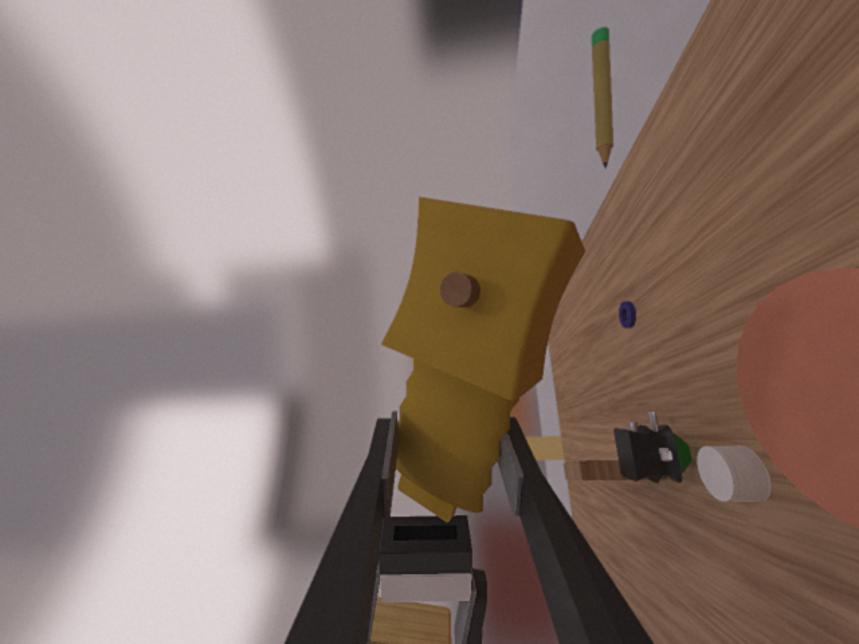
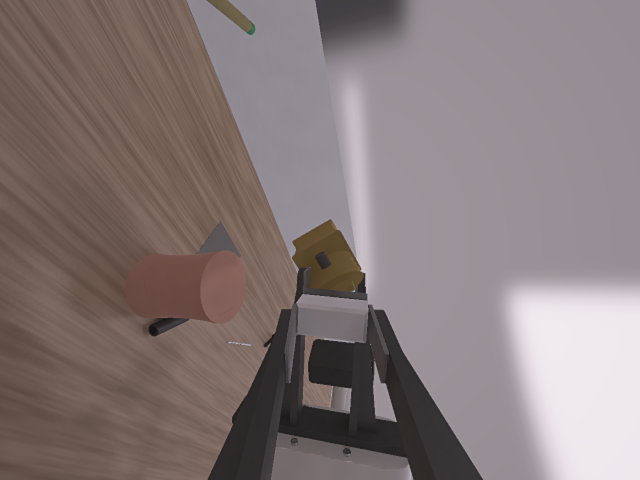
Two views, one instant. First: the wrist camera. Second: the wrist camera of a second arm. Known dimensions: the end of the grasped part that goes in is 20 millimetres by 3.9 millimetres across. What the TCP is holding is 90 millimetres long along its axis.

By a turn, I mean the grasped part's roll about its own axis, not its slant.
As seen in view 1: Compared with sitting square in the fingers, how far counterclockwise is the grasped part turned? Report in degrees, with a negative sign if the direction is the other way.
-30.6
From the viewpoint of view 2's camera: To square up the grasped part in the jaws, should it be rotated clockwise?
yes
